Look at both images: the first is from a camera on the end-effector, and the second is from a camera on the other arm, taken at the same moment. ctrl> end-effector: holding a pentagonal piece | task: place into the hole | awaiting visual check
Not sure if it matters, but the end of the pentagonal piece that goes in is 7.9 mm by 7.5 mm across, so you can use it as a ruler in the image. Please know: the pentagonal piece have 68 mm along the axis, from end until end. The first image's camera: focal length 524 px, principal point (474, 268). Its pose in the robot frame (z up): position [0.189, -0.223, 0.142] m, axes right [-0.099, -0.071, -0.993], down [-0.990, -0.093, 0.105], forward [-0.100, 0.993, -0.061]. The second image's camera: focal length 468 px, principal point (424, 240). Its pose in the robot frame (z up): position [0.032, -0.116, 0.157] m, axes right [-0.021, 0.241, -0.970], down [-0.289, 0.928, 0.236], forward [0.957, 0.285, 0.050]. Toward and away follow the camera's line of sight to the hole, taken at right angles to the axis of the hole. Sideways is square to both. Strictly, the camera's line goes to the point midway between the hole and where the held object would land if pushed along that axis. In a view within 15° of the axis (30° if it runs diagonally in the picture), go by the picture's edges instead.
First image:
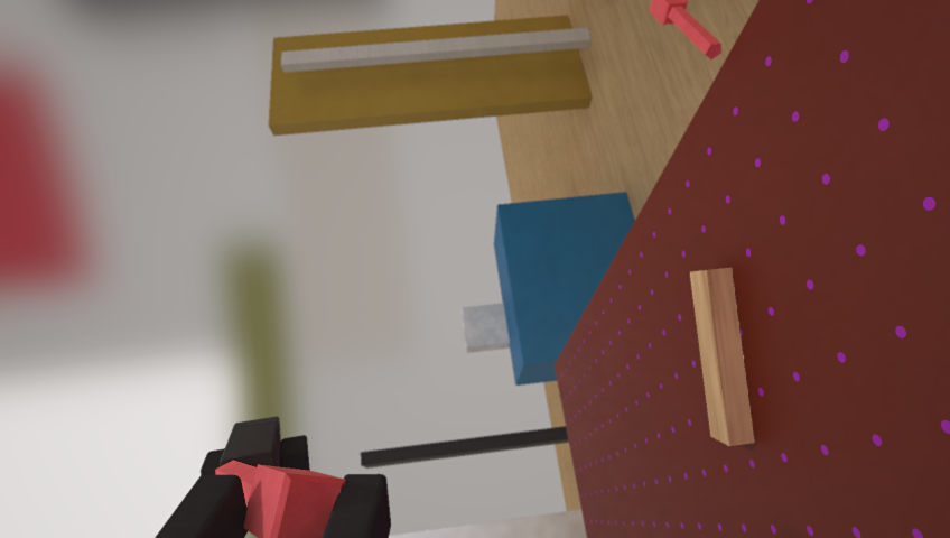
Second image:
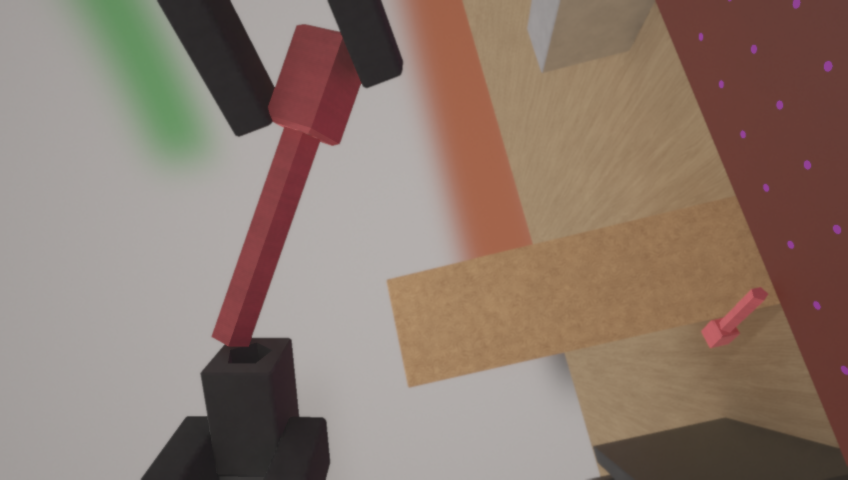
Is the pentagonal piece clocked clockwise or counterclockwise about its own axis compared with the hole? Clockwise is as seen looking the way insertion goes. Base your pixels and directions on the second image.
Clockwise
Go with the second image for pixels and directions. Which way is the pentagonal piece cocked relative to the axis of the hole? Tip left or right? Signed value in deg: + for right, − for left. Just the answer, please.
-24
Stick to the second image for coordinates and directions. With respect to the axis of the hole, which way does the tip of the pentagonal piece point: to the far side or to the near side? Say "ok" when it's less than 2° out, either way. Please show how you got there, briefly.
If it were straight, the pentagonal piece would be seen about 64° from end-on
It's seen about 70° from end-on
Its back end leans 70 - 64 = 6° to the far side, so its tip points to the near side
Answer: Near side
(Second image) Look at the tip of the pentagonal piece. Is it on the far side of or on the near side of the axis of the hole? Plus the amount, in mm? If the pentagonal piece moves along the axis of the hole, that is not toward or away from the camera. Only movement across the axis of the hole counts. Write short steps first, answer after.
The second image: tip at (230, 339), hole at (248, 353)
The first image: tip at (228, 475), hole at (249, 479)
Let g be the gap along the axis, d the offset away from the second image's camera, and s the offset to the right in the second image
s ≈ -3.1 mm
In the second image it looks 3.7 mm out along the axis: 0.88 g + 0.47 d + 0.01 s = 3.7
In the first image it looks -0.6 mm out along the axis: 0.42 g - 0.67 d - 0.62 s = -0.6
Solving: g = 1.7 mm, d = 4.8 mm
Answer: 4.8 mm to the far side
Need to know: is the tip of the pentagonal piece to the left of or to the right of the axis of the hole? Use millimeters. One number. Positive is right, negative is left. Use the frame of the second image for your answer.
-3.1
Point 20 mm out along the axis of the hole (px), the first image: (240, 515)
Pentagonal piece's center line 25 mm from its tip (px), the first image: (250, 485)
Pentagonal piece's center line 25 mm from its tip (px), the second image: (268, 231)
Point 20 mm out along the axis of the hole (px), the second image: (237, 264)
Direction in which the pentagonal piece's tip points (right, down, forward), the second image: [-0.34, 0.94, 0.03]
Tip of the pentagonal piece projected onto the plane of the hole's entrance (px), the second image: (231, 346)
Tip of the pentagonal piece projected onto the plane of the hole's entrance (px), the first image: (229, 473)
